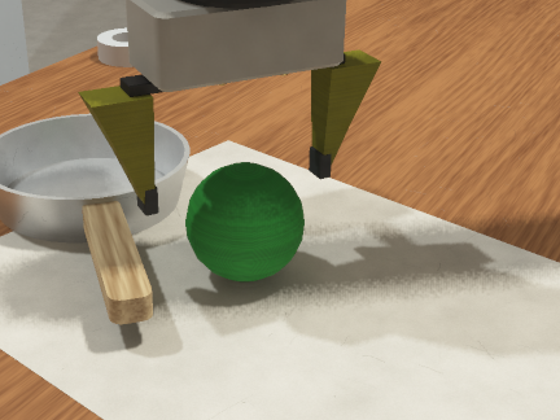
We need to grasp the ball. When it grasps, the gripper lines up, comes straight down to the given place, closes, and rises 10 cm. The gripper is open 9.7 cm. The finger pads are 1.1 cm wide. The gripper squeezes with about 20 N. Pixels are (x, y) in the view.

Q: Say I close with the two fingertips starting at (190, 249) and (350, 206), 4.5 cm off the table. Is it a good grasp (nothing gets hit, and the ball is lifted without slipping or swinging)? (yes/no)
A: no
